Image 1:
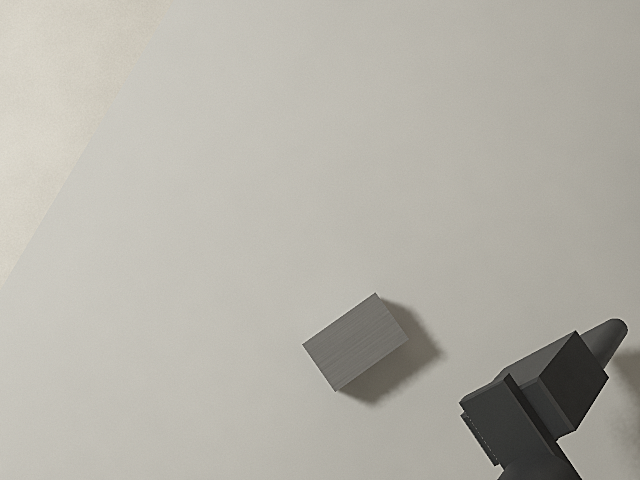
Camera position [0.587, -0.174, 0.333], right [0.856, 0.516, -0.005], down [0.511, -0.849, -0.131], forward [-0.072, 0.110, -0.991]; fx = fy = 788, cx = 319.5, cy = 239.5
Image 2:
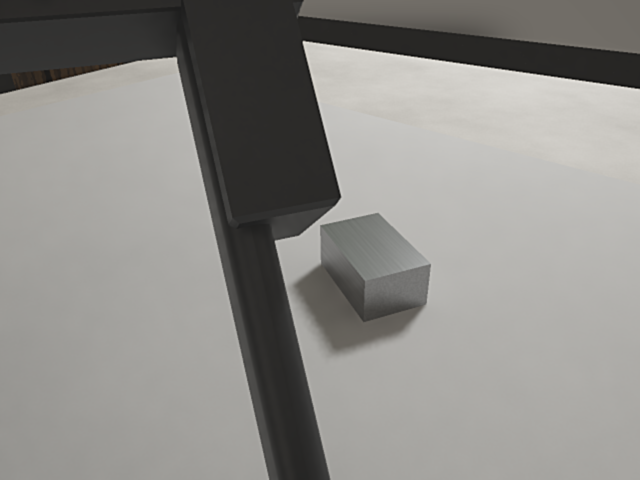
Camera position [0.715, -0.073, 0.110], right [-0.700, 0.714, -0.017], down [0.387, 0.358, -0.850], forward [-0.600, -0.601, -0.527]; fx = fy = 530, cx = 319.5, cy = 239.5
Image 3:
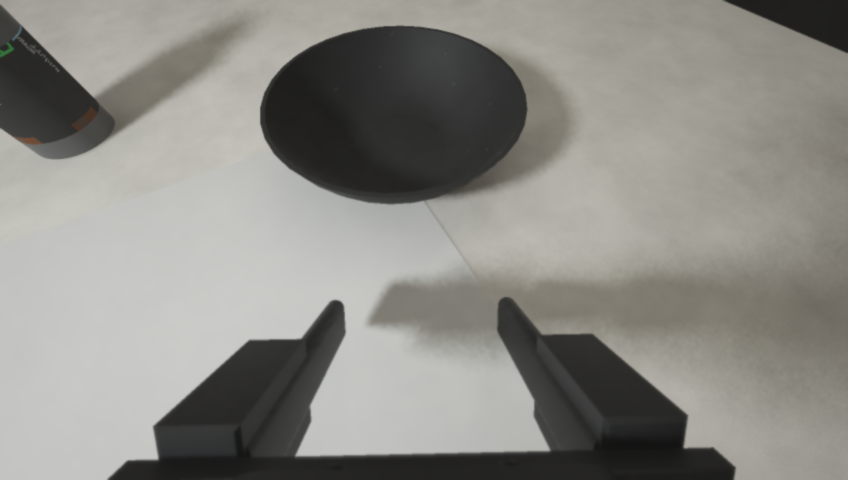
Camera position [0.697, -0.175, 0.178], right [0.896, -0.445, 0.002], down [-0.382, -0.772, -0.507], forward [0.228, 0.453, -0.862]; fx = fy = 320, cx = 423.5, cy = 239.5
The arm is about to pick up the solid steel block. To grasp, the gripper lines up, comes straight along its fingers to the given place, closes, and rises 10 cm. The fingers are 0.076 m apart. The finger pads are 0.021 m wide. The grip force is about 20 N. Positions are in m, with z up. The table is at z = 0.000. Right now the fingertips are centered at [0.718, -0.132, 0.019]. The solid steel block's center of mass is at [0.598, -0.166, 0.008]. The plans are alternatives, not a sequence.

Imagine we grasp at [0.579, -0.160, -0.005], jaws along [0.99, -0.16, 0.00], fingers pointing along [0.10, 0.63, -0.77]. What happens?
A finger hits the table on the way in.

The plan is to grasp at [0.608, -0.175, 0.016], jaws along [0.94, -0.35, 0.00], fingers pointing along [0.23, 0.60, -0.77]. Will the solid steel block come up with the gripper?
Yes
